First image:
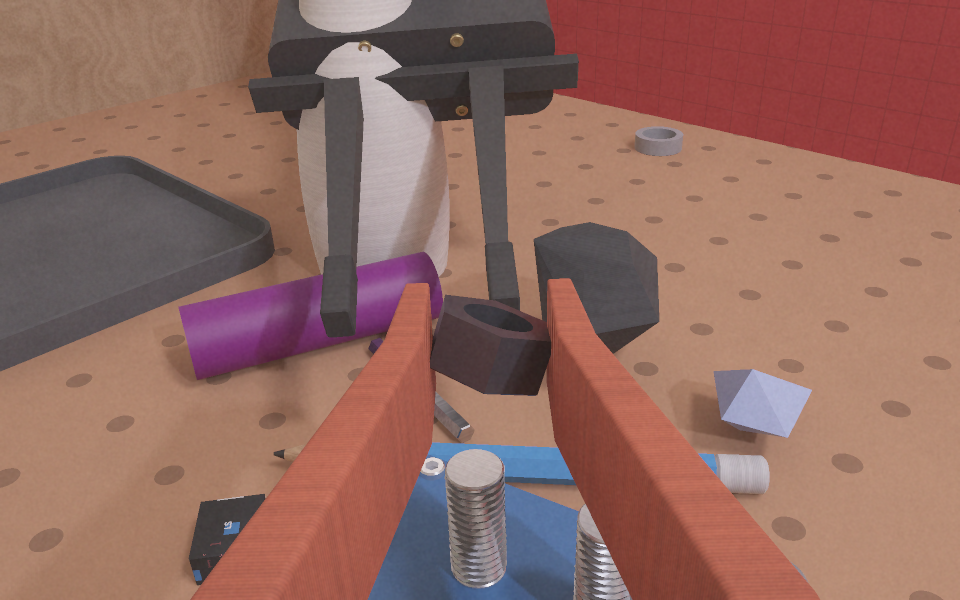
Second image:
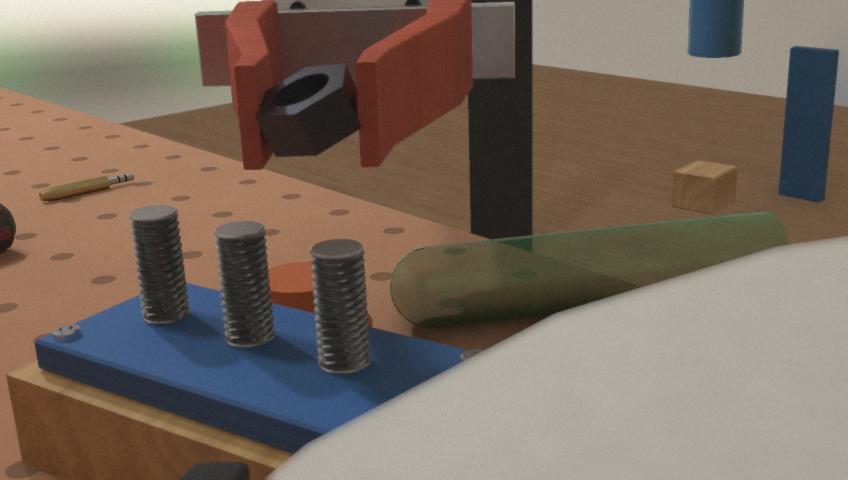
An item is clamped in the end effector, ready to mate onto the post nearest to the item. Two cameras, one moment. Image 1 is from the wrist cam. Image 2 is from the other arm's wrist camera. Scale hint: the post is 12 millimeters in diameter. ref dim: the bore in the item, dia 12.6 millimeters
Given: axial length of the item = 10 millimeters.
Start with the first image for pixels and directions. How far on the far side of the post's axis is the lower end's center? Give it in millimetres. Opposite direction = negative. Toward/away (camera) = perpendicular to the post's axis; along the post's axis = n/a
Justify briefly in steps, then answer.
The first image: lower end at [481, 371], post at [474, 467]
The second image: lower end at [320, 131], post at [336, 247]
Let g be the gap along the axis, d the offset away from the first image's camera, and s the offset to the right in the first image
s ≈ 2.1 mm
In the first image it looks 16.5 mm out along the axis: 0.75 g + 0.66 d - 0.01 s = 16.5
In the second image it looks 24.6 mm out along the axis: 0.94 g - 0.33 d + 0.04 s = 24.6
Solving: g = 24.9 mm, d = -3.3 mm
=> -3.3

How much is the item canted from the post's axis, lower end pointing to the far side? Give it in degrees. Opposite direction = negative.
-15

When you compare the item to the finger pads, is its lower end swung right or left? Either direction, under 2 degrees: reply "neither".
Left

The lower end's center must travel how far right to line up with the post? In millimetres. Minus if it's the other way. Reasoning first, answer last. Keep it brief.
Lower end at [481, 371], post at [474, 467]
Gap along the axis ≈ 24.9 mm
Pushed straight on, it lands at [485, 478]
Its miss has a component of 11.1 px right
Scale that way ≈ 5.19 px/mm
Offset = 11.1 / 5.19 = 2.1 mm
=> -2.1

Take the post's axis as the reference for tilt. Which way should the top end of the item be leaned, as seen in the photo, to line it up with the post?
Left

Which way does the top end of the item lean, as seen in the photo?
Right
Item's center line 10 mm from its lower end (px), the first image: [498, 318]
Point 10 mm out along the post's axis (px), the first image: [472, 427]
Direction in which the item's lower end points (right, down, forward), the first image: [-0.28, 0.93, 0.24]
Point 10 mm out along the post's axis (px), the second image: [334, 202]
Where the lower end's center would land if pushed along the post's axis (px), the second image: [328, 242]
